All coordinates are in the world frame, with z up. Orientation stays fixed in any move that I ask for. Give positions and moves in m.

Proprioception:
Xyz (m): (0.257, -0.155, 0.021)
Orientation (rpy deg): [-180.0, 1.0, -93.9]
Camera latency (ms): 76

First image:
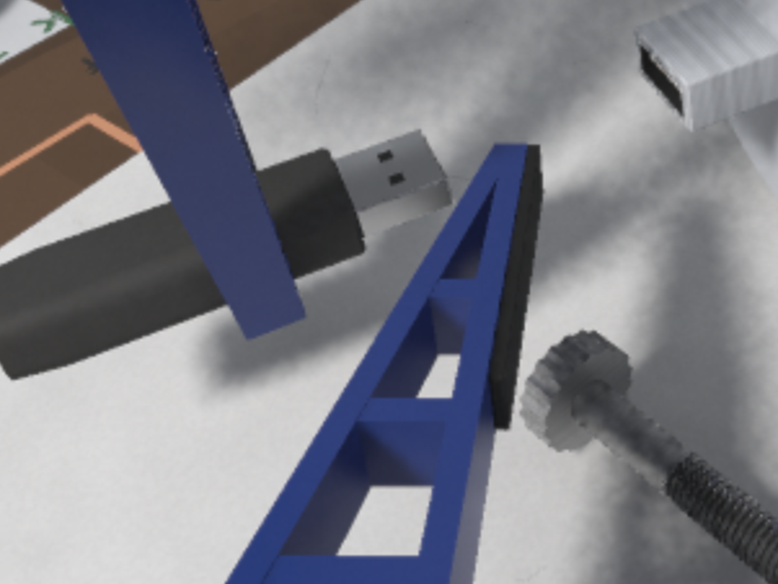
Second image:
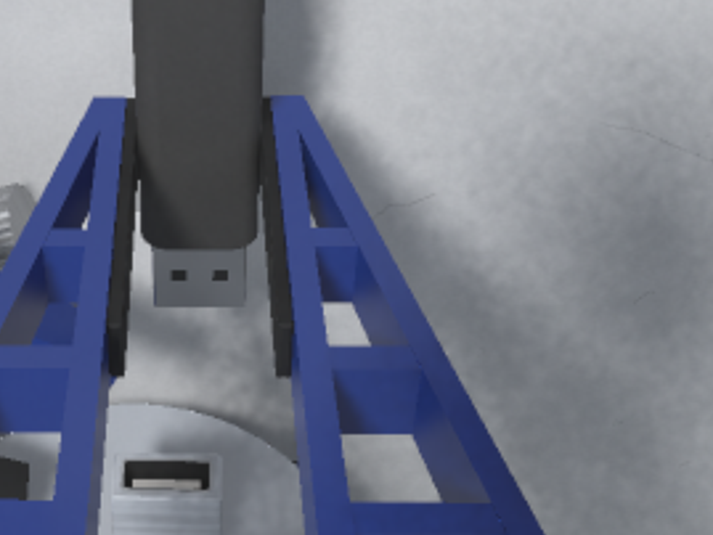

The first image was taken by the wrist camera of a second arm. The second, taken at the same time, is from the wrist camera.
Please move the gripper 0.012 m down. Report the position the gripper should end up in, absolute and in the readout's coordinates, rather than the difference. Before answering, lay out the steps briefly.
Now at (0.257, -0.155, 0.021)
Move by (0.000, 0.000, -0.012)
x: 0.257 + 0.000 = 0.257
y: -0.155 + 0.000 = -0.155
z: 0.021 - 0.012 = 0.009
Answer: (0.257, -0.155, 0.009)
